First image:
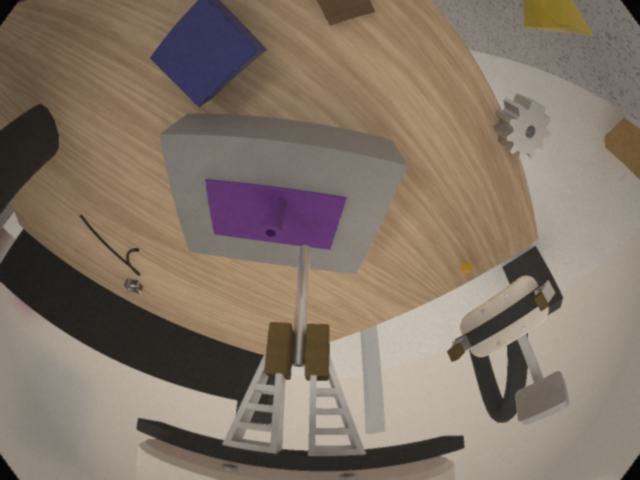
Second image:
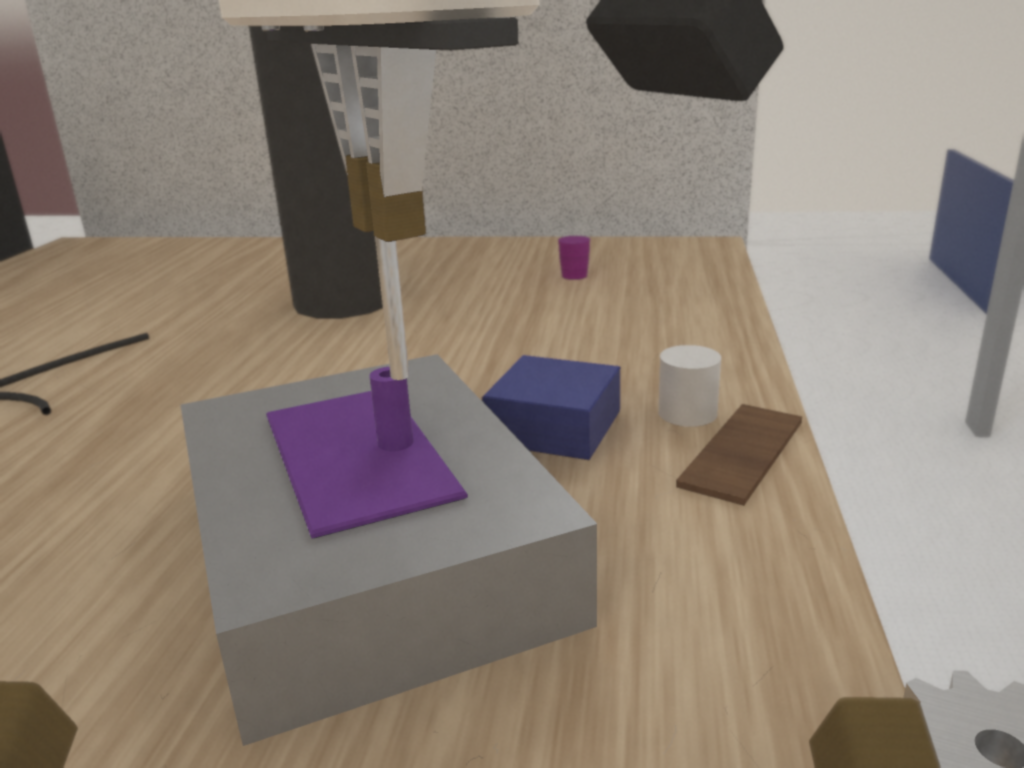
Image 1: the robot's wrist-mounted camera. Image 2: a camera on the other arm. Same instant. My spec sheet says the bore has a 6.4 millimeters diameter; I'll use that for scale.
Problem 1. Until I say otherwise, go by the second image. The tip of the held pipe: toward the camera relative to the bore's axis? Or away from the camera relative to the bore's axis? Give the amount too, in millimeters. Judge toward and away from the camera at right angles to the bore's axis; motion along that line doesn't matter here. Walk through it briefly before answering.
The second image: leading end at (400, 375), bore at (387, 373)
The first image: leading end at (305, 248), bore at (270, 233)
Let g be the gap along the axis, d the offset away from the second image's camera, and s the offset to the right in the second image
s ≈ 4.0 mm
In the second image it looks -1.2 mm out along the axis: 0.92 g + 0.39 d = -1.2
In the first image it looks 20.7 mm across the axis (right is positive): -0.99 d + 0.11 s = 20.7
Solving: g = 7.4 mm, d = -20.5 mm
Answer: toward, 20.5 mm

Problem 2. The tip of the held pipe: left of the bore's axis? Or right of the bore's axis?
right

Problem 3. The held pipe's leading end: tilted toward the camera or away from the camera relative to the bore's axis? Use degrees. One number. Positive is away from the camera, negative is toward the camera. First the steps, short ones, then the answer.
If it were straight, the held pipe would be seen about 67° from end-on
It's seen about 67° from end-on
Its tail end leans 67 - 67 = 0°
Answer: 0
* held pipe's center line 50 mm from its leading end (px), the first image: (299, 333)
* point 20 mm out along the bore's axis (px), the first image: (265, 260)
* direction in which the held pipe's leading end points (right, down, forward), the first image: [0.01, -0.73, 0.69]
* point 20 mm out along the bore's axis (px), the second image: (381, 320)
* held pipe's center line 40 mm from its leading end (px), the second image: (387, 258)
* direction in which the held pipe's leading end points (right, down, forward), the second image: [0.04, 0.91, 0.41]
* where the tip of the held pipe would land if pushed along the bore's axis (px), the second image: (402, 396)
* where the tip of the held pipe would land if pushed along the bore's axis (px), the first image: (306, 239)
